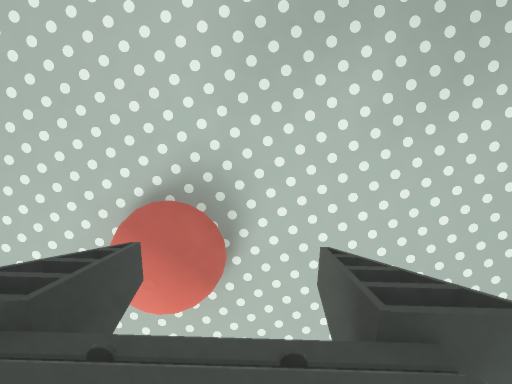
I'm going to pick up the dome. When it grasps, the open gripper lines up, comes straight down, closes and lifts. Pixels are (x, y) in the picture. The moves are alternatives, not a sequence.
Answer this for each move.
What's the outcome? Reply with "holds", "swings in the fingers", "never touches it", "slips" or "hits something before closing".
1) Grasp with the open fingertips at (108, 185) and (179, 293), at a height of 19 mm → hits something before closing
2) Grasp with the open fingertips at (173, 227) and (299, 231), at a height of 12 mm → hits something before closing
